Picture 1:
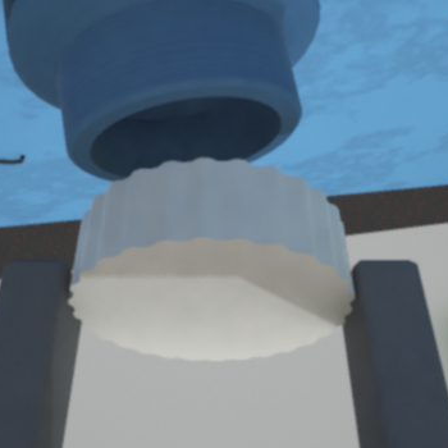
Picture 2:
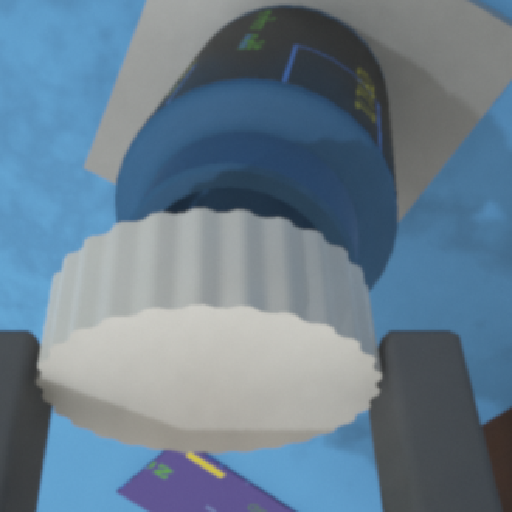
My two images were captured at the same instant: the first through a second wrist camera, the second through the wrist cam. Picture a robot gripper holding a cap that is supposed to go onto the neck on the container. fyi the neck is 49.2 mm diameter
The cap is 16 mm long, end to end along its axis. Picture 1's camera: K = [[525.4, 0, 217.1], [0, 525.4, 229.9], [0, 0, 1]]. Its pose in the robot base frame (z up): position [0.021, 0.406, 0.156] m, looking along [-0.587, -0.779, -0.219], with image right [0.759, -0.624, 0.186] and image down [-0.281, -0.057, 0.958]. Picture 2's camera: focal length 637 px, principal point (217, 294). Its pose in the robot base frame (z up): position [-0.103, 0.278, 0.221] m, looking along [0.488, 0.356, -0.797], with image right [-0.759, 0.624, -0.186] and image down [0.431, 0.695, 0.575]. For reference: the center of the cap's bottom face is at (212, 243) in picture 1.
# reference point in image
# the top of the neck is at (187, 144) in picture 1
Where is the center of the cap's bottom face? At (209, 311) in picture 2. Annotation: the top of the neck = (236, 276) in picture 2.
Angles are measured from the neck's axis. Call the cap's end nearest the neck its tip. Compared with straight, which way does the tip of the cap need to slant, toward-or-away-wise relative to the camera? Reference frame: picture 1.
Toward the camera
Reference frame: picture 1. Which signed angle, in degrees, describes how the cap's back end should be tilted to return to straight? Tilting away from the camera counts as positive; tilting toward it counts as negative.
+21°
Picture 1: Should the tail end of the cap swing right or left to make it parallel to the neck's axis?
Right
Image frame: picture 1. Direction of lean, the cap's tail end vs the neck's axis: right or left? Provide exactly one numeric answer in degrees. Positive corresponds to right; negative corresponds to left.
-10
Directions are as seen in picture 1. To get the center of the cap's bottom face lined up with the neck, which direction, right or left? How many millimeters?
Left, 1 mm
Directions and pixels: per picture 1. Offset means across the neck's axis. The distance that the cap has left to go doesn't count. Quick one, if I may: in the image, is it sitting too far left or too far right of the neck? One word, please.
right
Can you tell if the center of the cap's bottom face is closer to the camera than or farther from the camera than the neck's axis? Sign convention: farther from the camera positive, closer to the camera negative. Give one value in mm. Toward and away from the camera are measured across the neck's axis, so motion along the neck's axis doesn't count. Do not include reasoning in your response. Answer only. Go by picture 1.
+6
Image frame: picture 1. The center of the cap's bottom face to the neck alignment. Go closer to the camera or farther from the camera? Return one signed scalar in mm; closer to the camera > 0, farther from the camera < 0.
+6
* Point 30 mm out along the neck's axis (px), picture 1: (213, 284)
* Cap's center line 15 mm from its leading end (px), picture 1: (211, 308)
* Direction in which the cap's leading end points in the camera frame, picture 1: [0.00, -0.83, 0.55]
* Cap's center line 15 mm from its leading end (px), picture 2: (209, 390)
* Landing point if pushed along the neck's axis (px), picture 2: (229, 250)
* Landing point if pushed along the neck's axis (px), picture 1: (195, 153)
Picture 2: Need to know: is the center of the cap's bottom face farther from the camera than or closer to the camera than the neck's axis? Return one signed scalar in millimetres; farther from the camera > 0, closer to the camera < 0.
-6
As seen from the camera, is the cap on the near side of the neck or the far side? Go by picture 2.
near
